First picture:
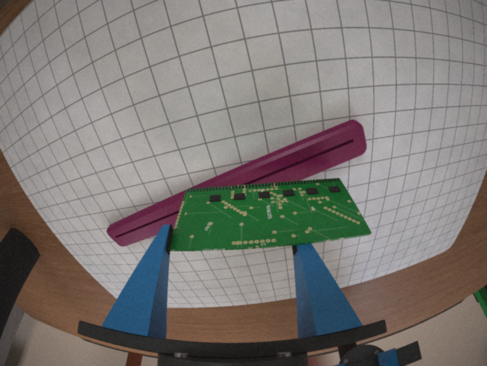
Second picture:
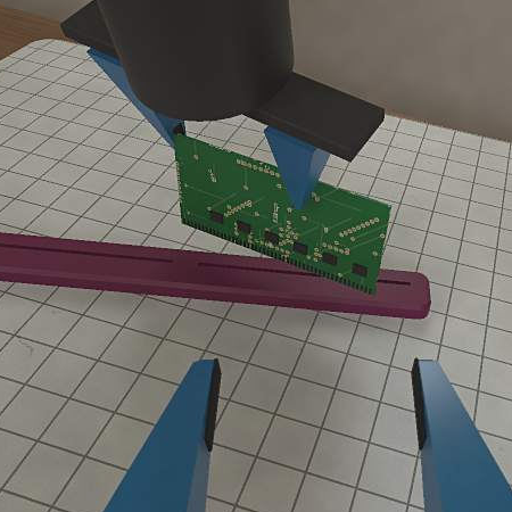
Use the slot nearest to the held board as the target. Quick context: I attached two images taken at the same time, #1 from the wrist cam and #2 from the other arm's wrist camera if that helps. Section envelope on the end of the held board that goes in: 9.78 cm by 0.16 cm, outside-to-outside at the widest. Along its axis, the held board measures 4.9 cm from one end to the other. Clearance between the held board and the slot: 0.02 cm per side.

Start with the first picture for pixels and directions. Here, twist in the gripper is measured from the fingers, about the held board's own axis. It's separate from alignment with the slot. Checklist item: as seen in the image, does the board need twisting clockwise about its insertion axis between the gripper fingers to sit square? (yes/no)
Yes
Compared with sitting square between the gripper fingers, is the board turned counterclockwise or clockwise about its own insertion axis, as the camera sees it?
Counterclockwise
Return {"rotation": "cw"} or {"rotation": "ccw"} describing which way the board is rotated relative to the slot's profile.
{"rotation": "cw"}
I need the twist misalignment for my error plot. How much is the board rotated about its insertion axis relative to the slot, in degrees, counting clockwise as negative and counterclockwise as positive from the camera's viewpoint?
-21°
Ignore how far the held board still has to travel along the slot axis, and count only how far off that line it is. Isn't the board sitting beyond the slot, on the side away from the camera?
Yes
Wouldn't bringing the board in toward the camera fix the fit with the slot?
Yes
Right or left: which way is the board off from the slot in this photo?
It's off to the left.
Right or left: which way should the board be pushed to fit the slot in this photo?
It should be pushed to the right.
